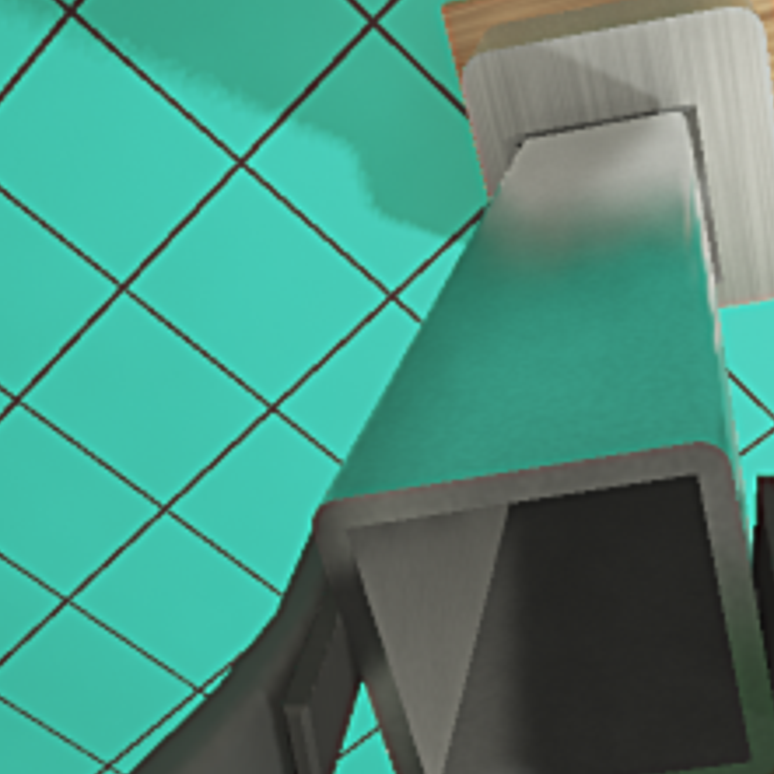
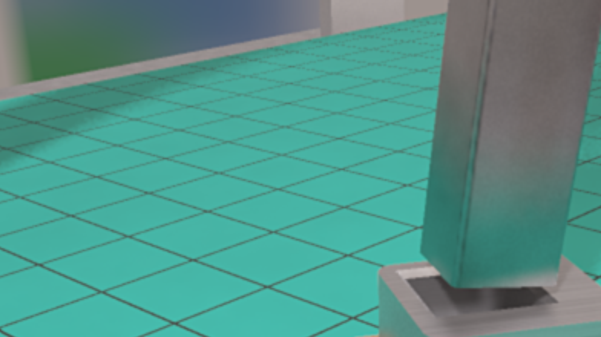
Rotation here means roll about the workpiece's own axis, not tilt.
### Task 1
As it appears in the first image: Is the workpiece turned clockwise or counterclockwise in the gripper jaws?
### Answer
counterclockwise

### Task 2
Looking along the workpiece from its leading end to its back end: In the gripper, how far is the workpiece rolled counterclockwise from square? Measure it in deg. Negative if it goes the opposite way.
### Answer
-10
